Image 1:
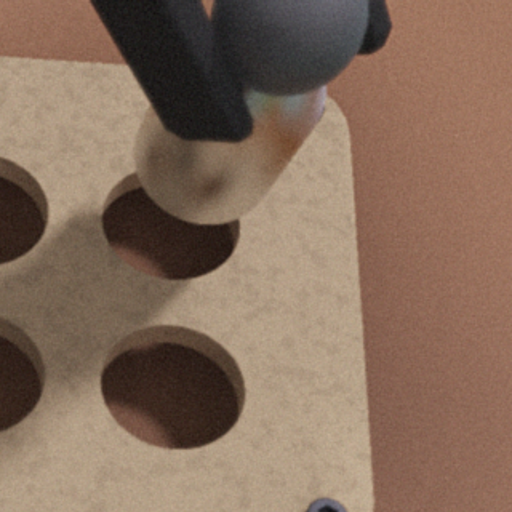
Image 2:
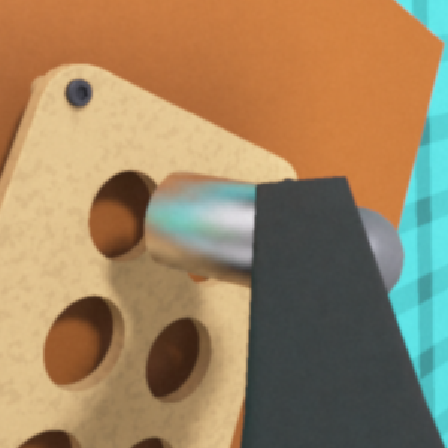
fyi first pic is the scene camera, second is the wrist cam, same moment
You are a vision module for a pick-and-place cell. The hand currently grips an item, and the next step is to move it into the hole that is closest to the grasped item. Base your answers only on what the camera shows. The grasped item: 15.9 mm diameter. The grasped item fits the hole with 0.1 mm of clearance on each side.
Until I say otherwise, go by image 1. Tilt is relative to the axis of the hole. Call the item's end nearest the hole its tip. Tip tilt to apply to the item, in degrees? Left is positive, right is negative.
-6.1°
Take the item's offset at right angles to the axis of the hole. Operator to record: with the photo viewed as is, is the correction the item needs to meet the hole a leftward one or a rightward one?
Leftward
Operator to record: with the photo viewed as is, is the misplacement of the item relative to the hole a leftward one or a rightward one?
Rightward
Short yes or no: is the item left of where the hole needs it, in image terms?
No
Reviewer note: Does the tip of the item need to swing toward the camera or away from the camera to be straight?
The tip needs to swing 13.6° toward the camera.
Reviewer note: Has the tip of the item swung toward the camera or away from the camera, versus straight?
The tip has swung 13.6° away from the camera.
